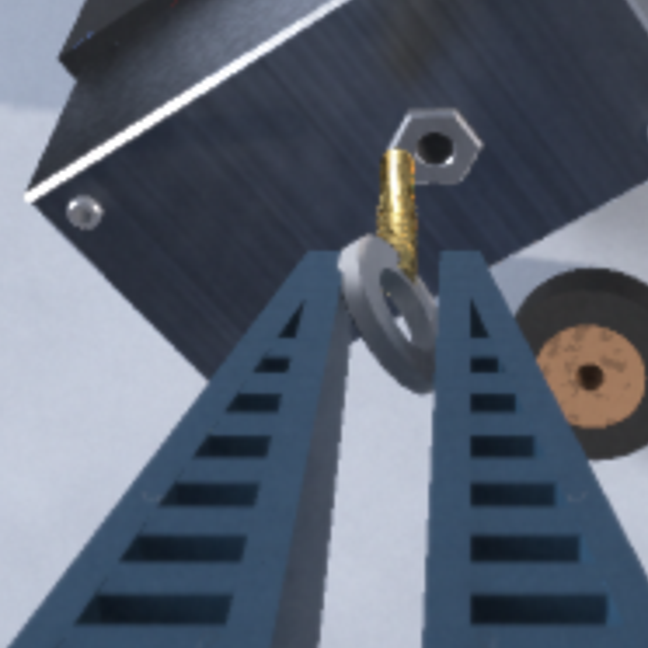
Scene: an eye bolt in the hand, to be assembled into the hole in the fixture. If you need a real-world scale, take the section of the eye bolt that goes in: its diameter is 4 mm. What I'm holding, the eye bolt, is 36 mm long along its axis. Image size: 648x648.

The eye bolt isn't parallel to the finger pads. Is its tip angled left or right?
left
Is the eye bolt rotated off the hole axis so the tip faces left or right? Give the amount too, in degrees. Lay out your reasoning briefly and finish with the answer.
Tip at (397, 163)
30 mm back along its center line: (396, 326)
If it were straight, that would be at (384, 327)
The difference has a component of 12.0 px right
At about 10.54 px/mm, that's 12.0 / 10.54 = 1.1 mm
Its back end leans asin(1.1 / 30) = 2° that way, so its tip points left
Answer: 2 deg left
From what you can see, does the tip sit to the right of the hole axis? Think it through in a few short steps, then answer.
Tip at (397, 163), hole at (435, 150)
Gap along the axis ≈ 9.8 mm
Pushed straight in, it lands at (400, 119)
Its miss has a component of 36.2 px left
Scale that way ≈ 8.51 px/mm
Offset = 36.2 / 8.51 = 4.3 mm
Answer: no
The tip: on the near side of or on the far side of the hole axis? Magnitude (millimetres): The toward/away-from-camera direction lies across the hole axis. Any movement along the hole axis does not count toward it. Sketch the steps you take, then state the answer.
Tip at (397, 163), hole at (435, 150)
Gap along the axis ≈ 9.8 mm
Pushed straight in, it lands at (400, 119)
Its miss has a component of 28.5 px to the near side
Scale that way ≈ 7.36 px/mm
Offset = 28.5 / 7.36 = 3.9 mm
Answer: 3.9 mm to the near side
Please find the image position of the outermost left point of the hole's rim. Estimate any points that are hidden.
(416, 148)
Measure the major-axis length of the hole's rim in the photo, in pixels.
38
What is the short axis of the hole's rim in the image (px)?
32
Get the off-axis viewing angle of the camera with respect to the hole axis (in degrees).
31
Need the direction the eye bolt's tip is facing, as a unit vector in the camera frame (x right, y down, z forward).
[-0.04, -0.55, 0.83]
